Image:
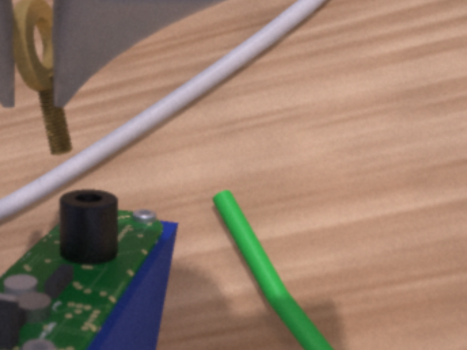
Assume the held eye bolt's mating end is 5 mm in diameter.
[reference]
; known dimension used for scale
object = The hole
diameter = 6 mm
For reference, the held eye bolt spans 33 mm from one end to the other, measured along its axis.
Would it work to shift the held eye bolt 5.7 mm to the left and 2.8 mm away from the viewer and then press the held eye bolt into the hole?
No. That move goes the wrong way. Swing the held eye bolt's rear end 11° to the right, pivoting on its tip. Shift the held eye bolt 5.7 mm to the right and 2.8 mm away from the viewer. Then push it straight in.
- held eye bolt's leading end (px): (61, 151)
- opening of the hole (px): (88, 197)
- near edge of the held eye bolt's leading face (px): (61, 155)
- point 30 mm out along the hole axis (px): (88, 60)
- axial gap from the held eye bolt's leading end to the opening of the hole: 11.1 mm
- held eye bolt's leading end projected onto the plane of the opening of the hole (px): (62, 201)
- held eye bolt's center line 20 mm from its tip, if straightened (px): (60, 57)
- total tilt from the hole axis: 11°
